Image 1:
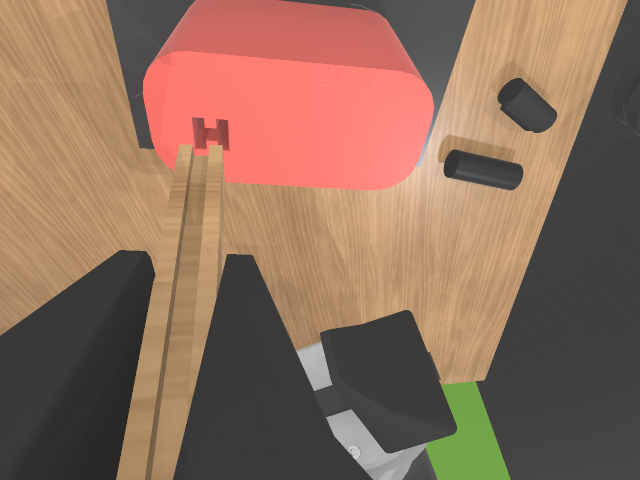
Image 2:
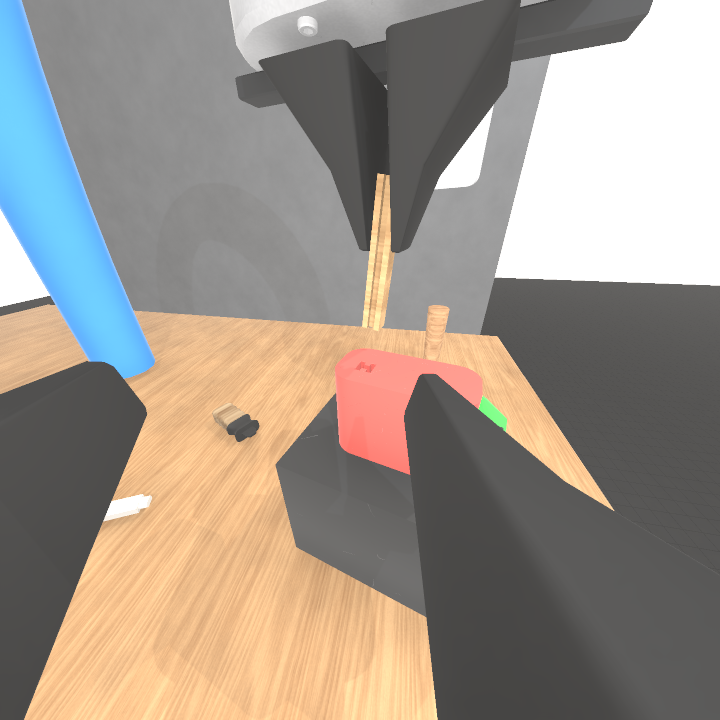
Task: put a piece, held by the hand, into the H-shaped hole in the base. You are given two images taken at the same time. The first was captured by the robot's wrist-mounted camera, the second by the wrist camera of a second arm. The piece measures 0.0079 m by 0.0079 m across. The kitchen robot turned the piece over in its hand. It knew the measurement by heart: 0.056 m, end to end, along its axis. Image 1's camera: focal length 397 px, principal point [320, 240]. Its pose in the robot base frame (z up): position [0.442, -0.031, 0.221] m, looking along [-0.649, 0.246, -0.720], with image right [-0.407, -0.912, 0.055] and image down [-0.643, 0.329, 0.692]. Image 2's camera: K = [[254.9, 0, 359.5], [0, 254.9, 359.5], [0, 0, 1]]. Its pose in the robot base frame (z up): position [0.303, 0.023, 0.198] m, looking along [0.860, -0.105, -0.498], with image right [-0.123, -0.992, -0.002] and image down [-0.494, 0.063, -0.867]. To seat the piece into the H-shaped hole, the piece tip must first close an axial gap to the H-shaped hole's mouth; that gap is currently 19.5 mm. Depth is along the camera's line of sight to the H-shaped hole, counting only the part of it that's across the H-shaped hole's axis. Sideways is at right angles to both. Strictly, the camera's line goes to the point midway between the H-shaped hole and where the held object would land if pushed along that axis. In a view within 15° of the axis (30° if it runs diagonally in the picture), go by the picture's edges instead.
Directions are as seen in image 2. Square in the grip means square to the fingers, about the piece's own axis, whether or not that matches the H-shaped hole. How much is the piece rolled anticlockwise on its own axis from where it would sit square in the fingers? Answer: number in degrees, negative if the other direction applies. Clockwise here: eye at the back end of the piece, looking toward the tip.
0
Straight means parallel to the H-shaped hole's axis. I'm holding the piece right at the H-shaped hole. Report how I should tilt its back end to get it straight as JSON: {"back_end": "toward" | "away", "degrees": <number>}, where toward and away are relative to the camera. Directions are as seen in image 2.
{"back_end": "away", "degrees": 2}
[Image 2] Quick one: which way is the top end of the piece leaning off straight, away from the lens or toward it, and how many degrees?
Toward the lens, 2°
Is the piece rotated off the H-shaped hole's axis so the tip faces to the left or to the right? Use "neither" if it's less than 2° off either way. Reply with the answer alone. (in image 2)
left
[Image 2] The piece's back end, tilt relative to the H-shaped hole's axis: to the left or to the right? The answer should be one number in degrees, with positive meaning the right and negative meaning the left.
5
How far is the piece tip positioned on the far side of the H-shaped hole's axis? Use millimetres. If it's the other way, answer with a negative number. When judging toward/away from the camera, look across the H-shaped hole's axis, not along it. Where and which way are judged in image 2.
4.1
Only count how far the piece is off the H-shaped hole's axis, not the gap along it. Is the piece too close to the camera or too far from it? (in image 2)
Too far
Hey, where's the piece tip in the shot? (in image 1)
[203, 162]
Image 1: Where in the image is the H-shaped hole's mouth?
[211, 134]
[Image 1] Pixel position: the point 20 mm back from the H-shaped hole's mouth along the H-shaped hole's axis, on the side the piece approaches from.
[196, 184]
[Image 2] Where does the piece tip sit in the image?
[373, 325]
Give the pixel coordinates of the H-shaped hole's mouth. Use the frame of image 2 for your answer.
[365, 366]
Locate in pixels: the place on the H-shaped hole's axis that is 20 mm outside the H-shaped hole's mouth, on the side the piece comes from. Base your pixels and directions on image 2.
[365, 328]
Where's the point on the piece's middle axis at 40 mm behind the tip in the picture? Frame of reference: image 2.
[385, 229]
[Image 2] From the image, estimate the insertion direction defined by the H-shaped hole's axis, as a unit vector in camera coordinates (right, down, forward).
[0.00, 0.87, 0.50]
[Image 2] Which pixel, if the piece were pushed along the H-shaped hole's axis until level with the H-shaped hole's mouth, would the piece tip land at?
[372, 362]
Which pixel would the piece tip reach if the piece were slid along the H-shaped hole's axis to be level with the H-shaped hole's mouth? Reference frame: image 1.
[216, 115]
